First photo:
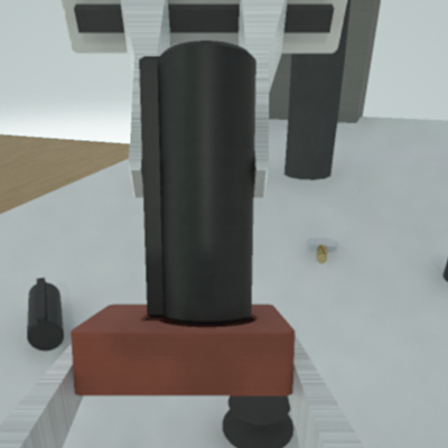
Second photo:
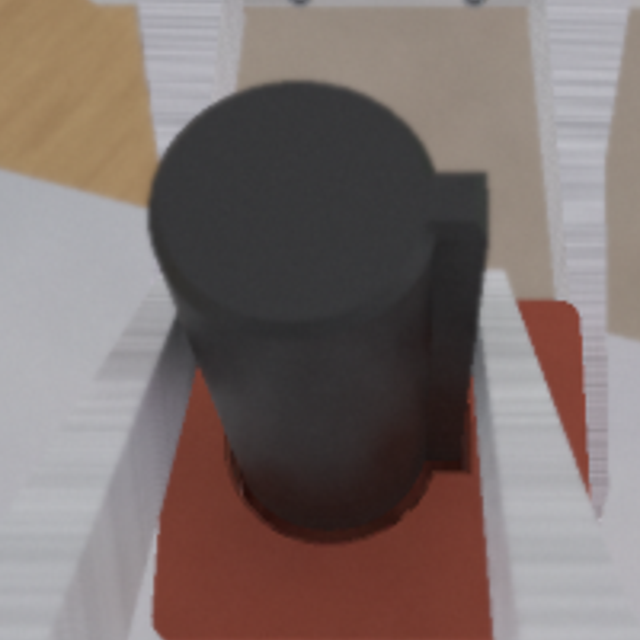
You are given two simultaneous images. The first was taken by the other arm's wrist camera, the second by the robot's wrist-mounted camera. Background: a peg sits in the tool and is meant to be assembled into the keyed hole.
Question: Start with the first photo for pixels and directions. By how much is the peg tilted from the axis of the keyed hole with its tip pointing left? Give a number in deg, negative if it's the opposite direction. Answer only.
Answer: 0
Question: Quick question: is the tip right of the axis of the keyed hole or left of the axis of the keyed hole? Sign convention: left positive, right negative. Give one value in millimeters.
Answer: 0.0
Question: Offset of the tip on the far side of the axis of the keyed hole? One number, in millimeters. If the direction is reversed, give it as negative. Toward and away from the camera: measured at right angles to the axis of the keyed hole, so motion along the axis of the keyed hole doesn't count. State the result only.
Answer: 0.0
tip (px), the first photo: (207, 317)
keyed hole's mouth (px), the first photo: (207, 317)
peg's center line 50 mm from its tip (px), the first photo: (206, 124)
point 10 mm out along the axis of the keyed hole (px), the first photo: (207, 281)
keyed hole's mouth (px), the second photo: (332, 438)
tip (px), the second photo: (332, 438)
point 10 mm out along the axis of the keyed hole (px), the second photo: (328, 413)
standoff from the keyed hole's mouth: 0.1 mm
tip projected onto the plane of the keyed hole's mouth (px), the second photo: (332, 438)
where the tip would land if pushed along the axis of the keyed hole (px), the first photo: (207, 317)
